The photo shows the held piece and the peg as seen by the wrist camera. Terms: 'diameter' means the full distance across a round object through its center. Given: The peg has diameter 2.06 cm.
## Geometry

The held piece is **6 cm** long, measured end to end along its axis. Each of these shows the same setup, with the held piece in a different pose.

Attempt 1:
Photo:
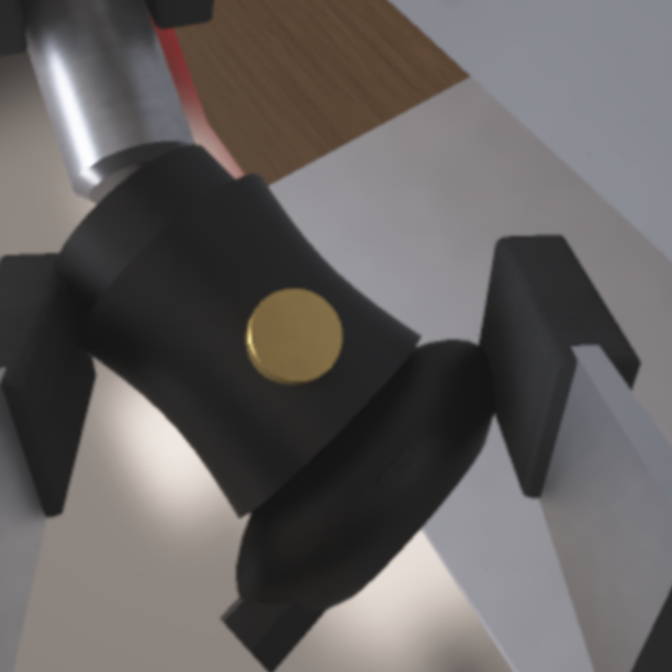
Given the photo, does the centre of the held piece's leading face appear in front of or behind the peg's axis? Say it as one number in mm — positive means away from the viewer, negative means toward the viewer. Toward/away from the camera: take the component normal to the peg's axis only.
-4
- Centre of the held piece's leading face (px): [131, 218]

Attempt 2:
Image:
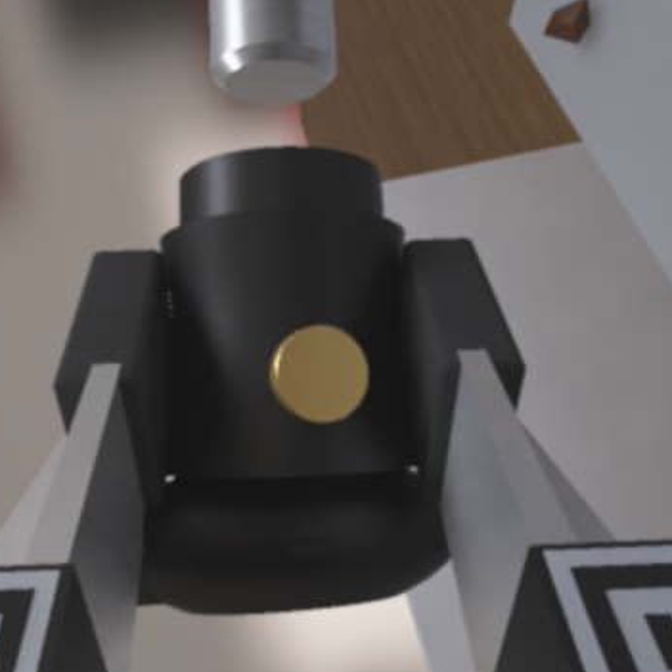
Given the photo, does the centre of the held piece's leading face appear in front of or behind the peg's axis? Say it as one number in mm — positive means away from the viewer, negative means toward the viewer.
-4
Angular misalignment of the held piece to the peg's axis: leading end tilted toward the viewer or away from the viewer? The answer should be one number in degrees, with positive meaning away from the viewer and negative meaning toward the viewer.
0
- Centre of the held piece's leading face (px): [280, 181]

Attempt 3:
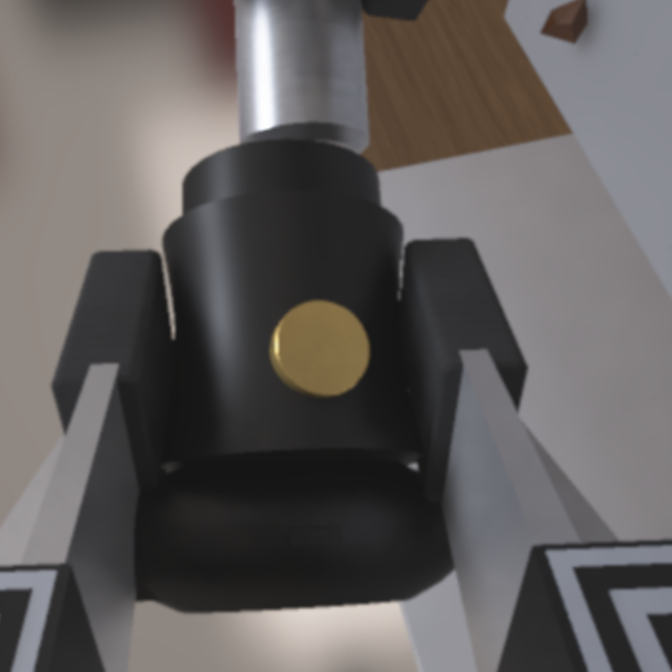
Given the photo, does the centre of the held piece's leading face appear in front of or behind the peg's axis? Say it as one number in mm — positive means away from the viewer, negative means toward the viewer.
0
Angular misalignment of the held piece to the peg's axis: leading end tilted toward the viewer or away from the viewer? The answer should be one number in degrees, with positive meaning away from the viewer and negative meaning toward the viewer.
+10
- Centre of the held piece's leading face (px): [280, 187]

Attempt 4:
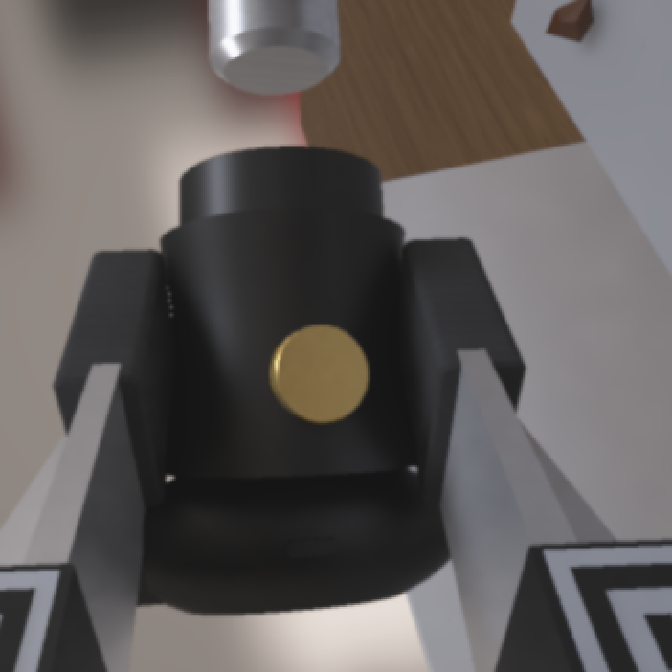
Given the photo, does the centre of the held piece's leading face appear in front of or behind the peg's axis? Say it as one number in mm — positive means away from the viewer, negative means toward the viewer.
0
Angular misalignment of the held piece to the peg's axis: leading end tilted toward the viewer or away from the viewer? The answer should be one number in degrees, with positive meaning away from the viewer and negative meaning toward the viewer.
0
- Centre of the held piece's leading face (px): [280, 182]

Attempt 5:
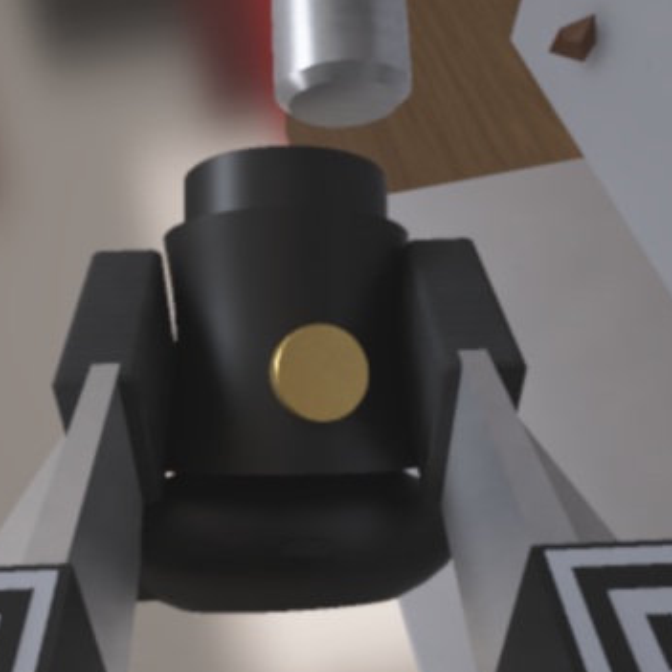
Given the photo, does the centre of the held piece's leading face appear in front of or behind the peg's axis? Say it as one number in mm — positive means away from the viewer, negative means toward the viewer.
+4
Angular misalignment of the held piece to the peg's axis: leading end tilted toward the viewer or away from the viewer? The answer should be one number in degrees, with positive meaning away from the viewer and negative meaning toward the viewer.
0
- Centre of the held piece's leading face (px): [284, 182]

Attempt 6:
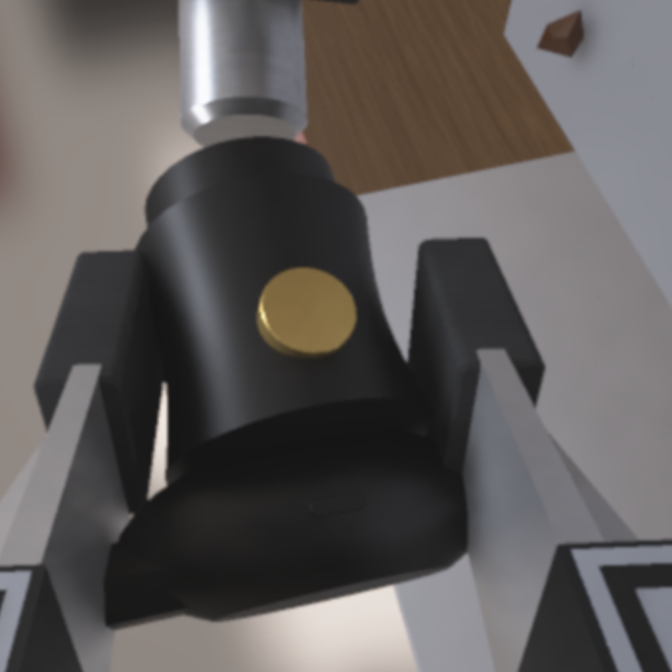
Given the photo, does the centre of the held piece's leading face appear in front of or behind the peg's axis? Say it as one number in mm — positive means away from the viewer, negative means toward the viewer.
+2
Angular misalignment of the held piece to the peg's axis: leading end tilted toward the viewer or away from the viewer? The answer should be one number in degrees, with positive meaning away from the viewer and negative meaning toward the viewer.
+18
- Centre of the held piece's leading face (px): [240, 199]

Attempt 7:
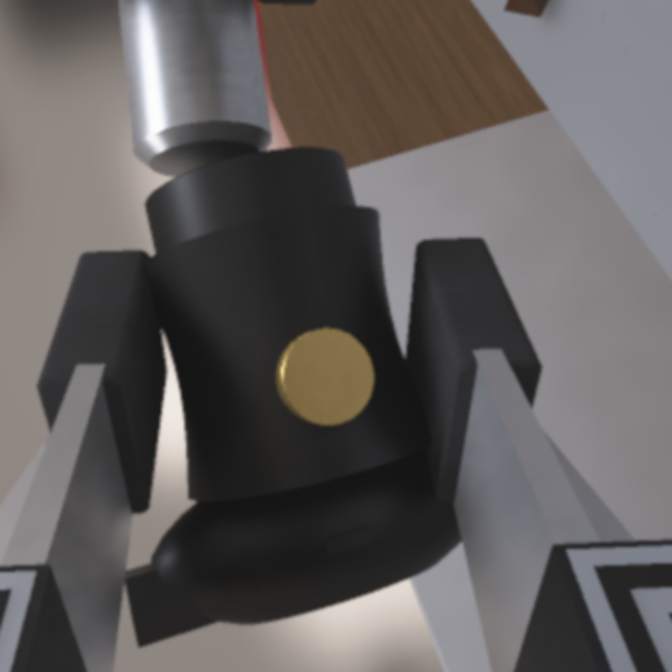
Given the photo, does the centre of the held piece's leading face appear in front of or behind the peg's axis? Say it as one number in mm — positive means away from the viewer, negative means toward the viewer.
+3
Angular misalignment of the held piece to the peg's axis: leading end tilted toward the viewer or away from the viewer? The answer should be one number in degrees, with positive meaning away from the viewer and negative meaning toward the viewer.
-2
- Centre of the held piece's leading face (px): [245, 184]

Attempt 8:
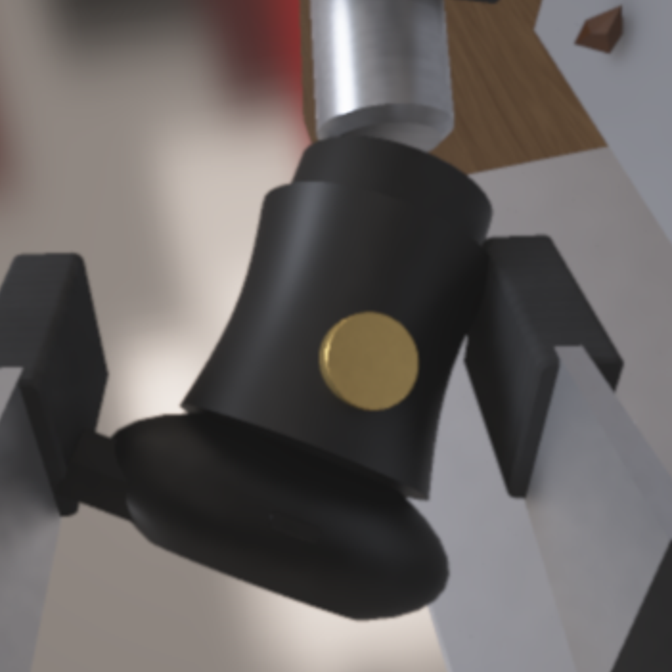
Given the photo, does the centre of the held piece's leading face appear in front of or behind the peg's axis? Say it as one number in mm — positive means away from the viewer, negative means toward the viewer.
+4
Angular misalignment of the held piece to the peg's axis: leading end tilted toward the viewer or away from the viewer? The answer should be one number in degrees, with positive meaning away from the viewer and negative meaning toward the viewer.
+10
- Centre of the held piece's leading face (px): [394, 190]
